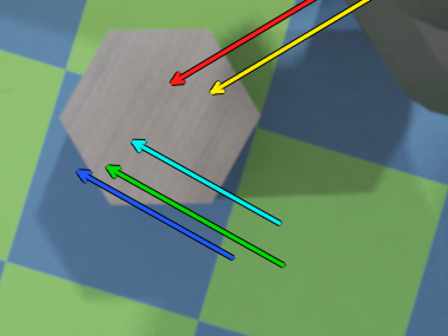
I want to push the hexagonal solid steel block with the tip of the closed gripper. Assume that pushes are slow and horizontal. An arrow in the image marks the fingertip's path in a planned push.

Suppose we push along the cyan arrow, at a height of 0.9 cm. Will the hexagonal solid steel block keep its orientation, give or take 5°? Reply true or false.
false

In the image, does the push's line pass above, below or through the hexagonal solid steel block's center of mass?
Below it

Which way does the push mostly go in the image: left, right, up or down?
left

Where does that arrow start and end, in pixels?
From (279, 223) to (133, 142)
